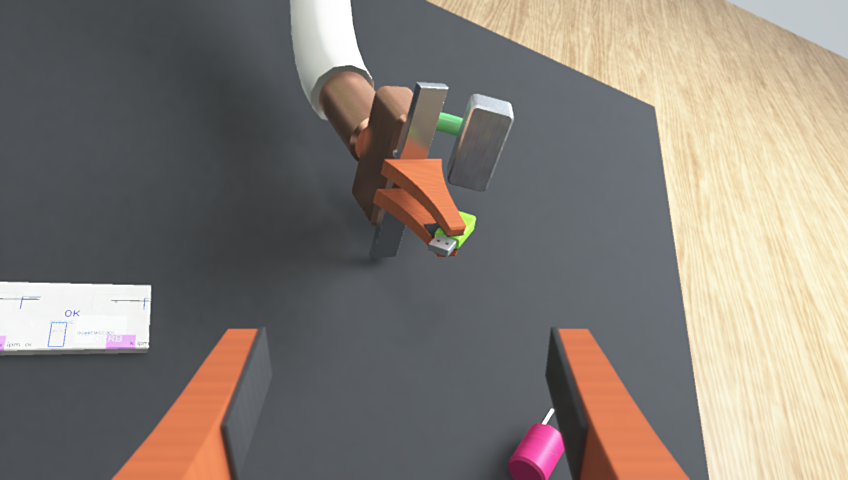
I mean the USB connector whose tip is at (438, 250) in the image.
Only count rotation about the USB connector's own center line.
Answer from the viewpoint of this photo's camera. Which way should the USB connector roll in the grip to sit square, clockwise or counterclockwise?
clockwise
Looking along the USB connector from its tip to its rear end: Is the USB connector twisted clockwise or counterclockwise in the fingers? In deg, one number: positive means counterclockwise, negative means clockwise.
10
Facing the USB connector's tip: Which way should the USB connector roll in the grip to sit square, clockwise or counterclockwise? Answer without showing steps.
clockwise
